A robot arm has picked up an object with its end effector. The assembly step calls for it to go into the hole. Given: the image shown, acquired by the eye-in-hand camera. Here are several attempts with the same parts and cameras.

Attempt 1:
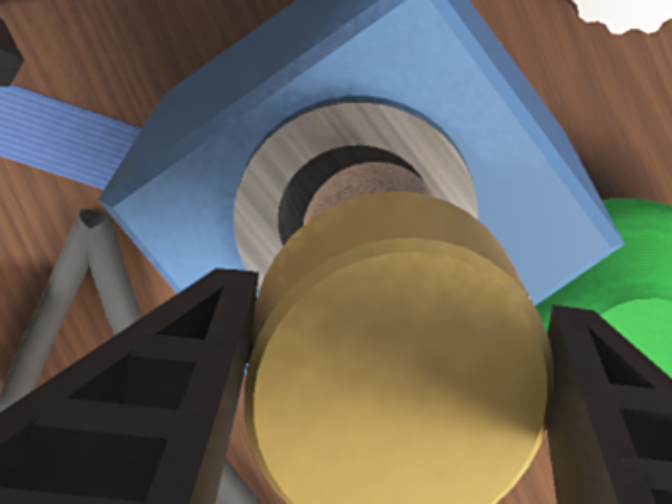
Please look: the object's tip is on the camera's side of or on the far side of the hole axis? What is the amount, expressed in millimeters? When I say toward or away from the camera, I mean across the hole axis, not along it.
far side, 0.5 mm

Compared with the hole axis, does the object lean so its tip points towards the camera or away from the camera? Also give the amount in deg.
away, 6.2 degrees

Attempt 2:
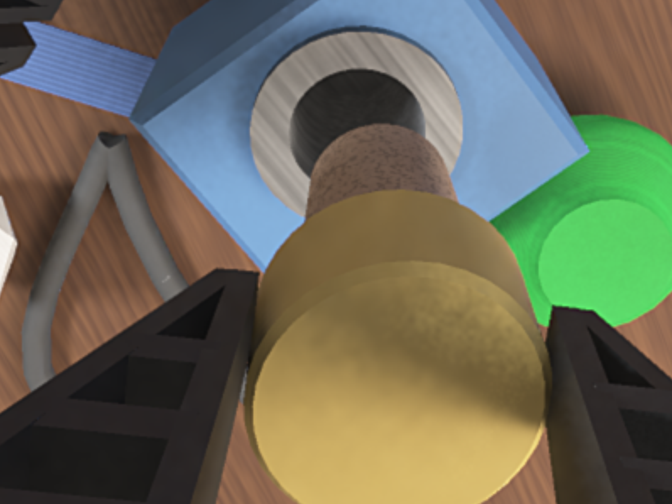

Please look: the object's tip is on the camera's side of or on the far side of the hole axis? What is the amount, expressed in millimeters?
camera's side, 2.0 mm

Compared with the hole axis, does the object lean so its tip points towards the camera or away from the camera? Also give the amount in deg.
0.0 degrees

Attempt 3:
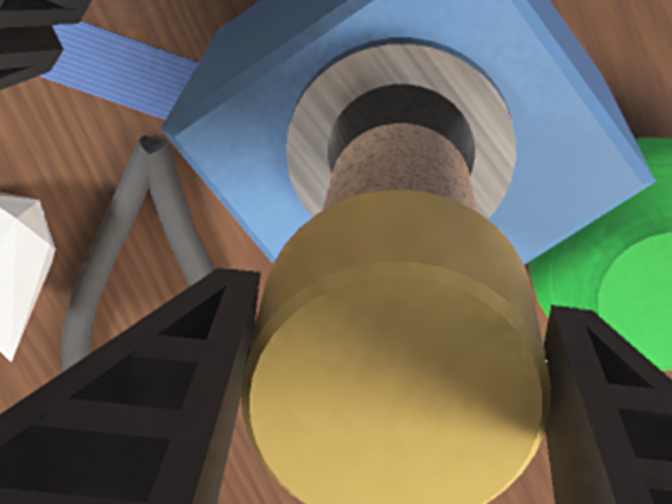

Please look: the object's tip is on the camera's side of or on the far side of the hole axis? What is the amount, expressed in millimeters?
0.0 mm

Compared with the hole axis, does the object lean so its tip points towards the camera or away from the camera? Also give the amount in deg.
0.0 degrees

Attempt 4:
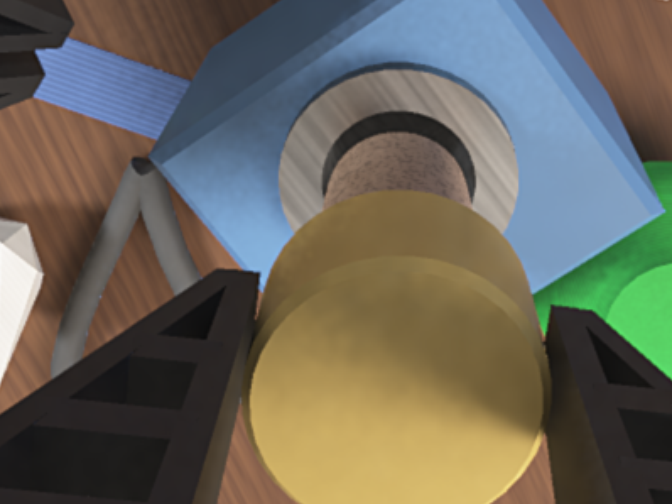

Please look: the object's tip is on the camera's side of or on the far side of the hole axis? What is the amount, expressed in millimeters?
far side, 0.1 mm

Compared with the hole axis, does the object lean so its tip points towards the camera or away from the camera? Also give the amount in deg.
away, 2.4 degrees

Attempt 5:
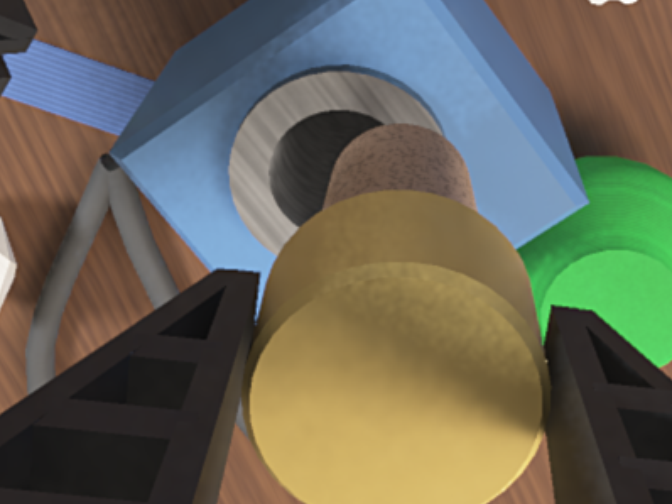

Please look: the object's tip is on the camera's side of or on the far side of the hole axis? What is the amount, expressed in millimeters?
camera's side, 6.9 mm

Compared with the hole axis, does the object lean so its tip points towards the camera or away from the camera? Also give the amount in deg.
0.0 degrees

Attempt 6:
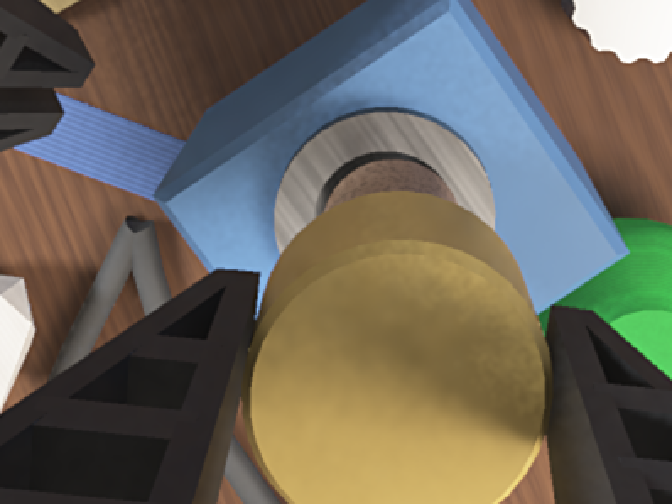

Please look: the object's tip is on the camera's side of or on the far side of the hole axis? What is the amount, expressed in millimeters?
camera's side, 5.6 mm

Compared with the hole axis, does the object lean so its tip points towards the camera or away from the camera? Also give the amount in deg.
away, 2.6 degrees

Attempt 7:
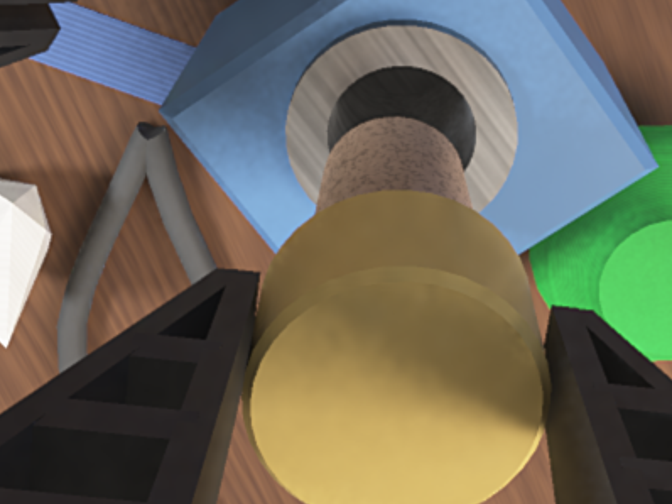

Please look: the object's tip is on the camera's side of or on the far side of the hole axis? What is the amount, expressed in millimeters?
far side, 2.2 mm

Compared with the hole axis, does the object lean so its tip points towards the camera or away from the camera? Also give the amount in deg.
towards, 1.8 degrees

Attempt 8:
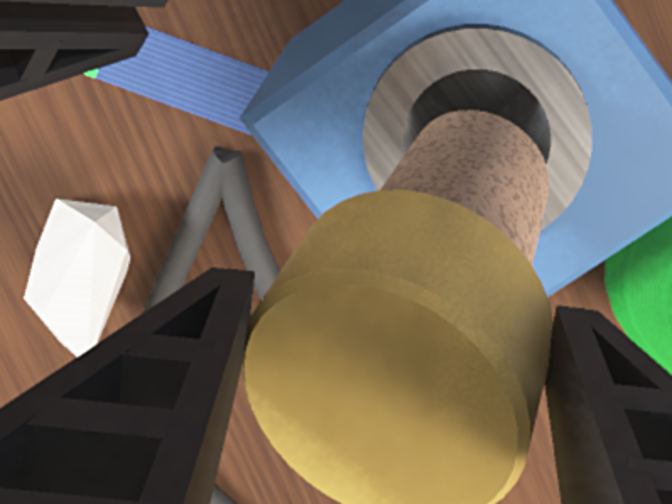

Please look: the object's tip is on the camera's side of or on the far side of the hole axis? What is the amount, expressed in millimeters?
camera's side, 0.1 mm

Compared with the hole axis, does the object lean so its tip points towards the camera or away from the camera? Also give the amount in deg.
towards, 8.7 degrees
